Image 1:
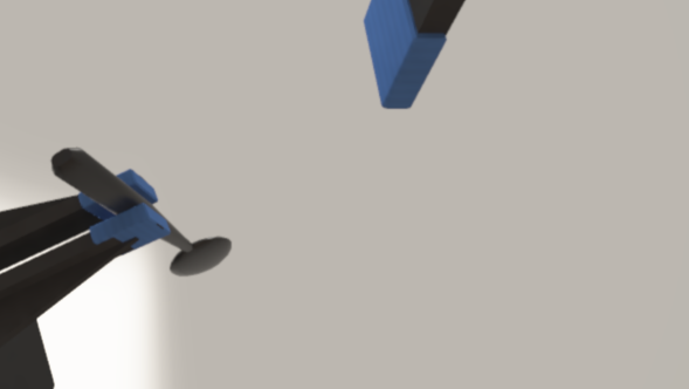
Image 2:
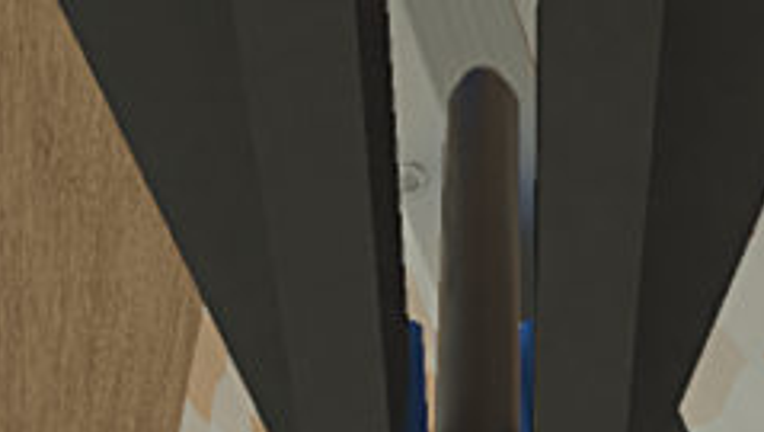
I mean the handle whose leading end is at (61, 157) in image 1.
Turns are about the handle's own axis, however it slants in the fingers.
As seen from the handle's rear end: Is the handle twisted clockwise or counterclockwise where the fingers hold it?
Clockwise
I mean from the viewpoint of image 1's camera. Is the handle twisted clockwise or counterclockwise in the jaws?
Counterclockwise
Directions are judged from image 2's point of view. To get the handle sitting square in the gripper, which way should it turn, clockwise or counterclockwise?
Counterclockwise
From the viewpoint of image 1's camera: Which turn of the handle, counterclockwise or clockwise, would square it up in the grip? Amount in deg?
Clockwise, 7°
